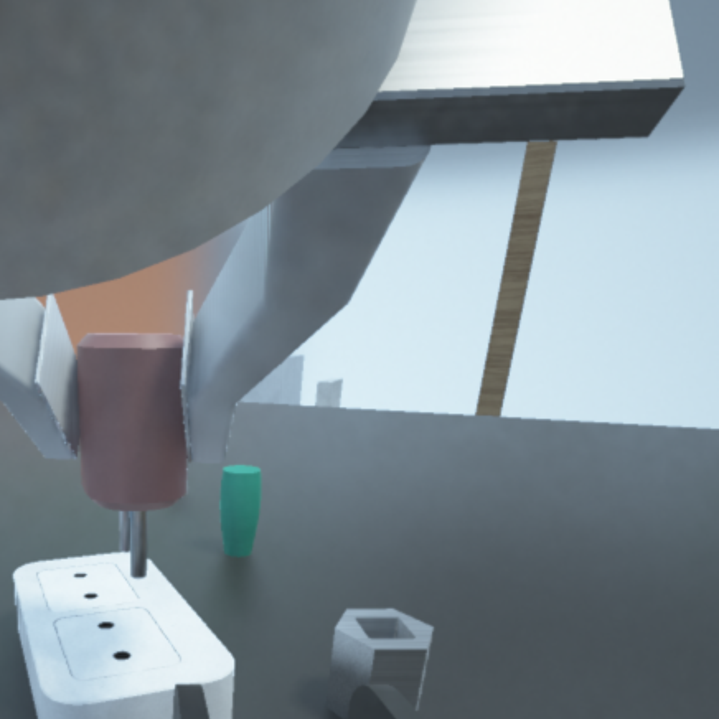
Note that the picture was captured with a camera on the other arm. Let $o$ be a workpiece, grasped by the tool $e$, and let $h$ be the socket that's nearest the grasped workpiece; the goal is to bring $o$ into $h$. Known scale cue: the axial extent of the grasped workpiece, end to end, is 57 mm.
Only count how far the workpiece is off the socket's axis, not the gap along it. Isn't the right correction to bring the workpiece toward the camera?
No
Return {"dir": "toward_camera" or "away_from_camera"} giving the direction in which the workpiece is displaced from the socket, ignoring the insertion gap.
{"dir": "toward_camera"}
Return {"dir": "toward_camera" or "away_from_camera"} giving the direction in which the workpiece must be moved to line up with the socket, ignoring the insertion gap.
{"dir": "away_from_camera"}
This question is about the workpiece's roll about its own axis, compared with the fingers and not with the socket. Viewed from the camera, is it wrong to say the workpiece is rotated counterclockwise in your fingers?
No
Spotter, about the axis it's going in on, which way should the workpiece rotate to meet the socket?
Counterclockwise
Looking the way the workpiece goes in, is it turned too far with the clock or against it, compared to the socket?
With it
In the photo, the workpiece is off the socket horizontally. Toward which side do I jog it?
The left side
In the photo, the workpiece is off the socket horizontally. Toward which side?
The right side
